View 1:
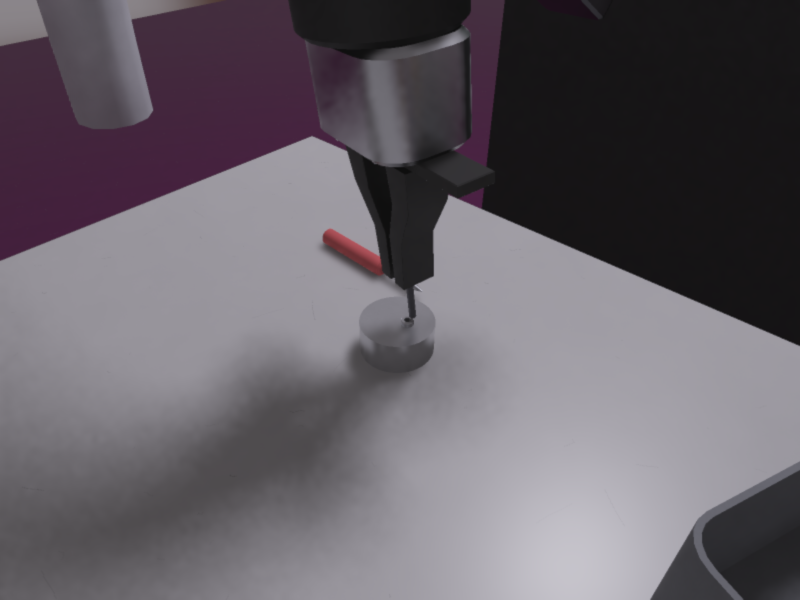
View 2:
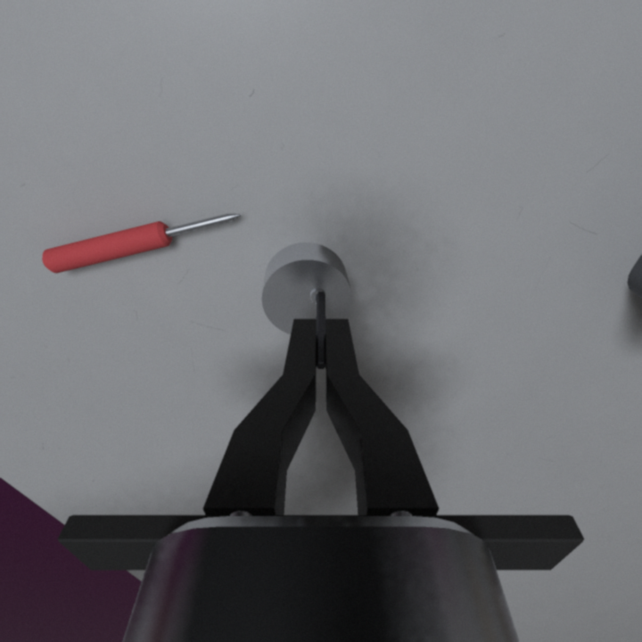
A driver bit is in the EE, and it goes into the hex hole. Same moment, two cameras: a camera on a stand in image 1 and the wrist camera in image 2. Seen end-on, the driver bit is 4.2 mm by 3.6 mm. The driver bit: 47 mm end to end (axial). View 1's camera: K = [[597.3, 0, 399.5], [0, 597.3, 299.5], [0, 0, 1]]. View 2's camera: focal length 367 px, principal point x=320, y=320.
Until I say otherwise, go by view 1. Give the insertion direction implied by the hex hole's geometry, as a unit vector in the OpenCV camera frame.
[-0.01, 0.78, 0.63]

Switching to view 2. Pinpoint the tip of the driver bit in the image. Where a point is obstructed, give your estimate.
x=321, y=294

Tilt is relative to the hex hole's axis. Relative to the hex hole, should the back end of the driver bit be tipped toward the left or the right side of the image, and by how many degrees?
Toward the right side, 4 degrees

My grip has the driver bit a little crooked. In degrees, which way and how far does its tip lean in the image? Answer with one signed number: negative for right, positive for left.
-4°

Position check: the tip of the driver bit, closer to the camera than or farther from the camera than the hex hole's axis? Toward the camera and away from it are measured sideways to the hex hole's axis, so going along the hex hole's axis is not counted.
closer

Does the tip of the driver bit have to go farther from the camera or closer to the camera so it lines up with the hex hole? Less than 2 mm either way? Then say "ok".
farther

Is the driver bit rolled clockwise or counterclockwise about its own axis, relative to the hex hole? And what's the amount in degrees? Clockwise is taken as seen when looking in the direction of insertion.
Hard to tell from this view: somewhere between 14° clockwise and 18° counterclockwise. I'd look again from closer, or from another side.

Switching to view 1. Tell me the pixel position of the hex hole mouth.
x=407, y=319

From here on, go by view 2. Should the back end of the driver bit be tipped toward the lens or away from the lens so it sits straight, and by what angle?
Toward the lens, 4°

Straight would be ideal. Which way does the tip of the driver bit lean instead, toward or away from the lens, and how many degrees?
Toward the lens, 4°

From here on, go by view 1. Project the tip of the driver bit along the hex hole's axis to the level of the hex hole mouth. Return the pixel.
x=412, y=319

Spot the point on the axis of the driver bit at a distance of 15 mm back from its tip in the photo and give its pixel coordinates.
x=410, y=296

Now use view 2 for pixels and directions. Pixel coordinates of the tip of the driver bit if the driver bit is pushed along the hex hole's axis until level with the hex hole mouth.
x=320, y=292

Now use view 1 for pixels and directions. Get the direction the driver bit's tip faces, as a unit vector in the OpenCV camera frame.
[0.09, 0.78, 0.62]

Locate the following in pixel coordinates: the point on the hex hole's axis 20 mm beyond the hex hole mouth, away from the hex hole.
x=408, y=292

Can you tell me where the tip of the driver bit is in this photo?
x=412, y=316

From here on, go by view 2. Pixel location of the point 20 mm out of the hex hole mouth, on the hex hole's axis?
x=320, y=320

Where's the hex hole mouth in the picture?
x=318, y=297
